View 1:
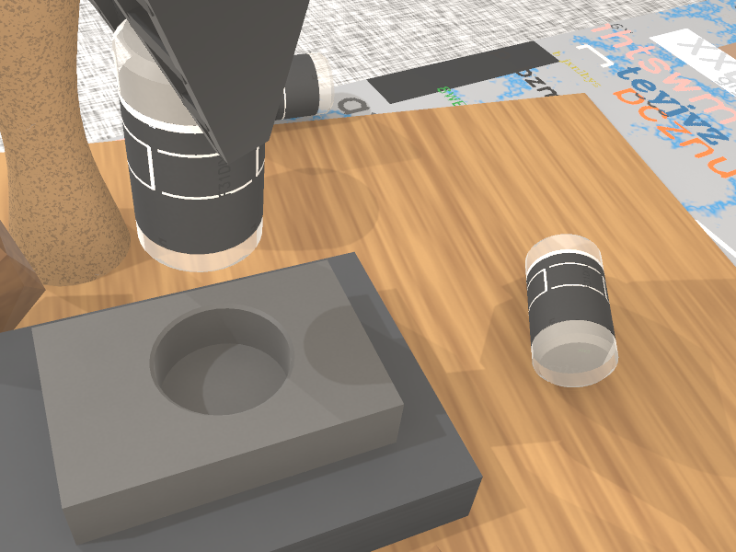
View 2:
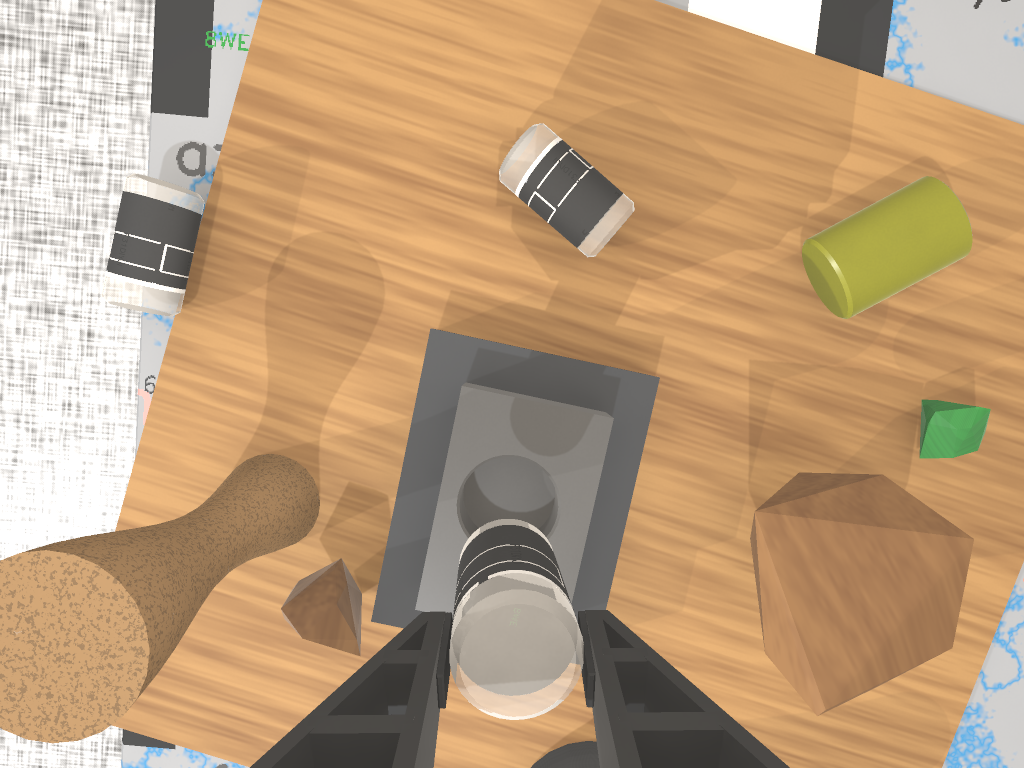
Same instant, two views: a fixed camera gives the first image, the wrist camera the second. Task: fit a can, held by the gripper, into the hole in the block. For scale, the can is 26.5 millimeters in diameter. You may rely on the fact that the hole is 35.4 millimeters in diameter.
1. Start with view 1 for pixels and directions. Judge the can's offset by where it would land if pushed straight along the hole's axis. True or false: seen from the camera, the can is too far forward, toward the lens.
True
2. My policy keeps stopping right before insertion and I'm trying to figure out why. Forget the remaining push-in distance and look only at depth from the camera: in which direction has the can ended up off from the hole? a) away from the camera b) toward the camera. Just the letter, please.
b
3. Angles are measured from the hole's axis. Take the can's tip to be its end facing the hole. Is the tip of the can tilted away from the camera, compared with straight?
Yes
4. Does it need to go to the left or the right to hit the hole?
right
